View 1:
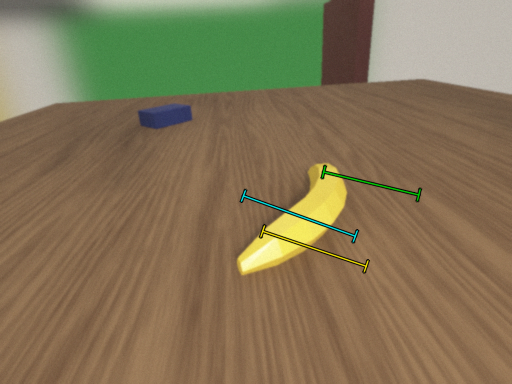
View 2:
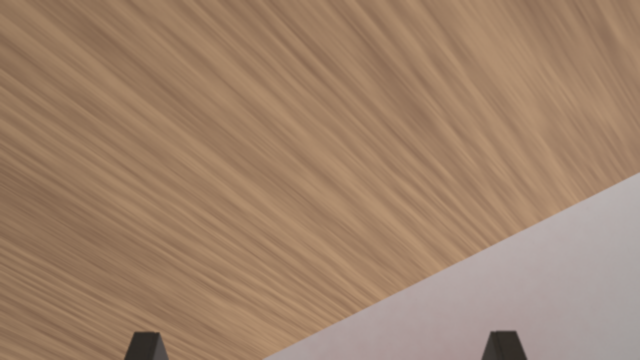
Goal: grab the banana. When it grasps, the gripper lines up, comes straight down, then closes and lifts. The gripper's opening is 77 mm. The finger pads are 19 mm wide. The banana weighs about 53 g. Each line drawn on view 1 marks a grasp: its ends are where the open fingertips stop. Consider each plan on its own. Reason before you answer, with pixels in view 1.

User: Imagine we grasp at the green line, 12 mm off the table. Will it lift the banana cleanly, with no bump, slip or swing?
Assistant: Open fingertips: (323, 172) and (418, 194)
Way in: a finger hits the banana at (317, 166).
Answer: No.

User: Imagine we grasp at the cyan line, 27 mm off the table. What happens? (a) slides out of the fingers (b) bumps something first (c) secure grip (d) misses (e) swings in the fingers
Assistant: Open fingertips: (243, 195) and (355, 236)
Way in: clear.
Between the pads: nothing. They close 4 mm short of it.
Answer: d
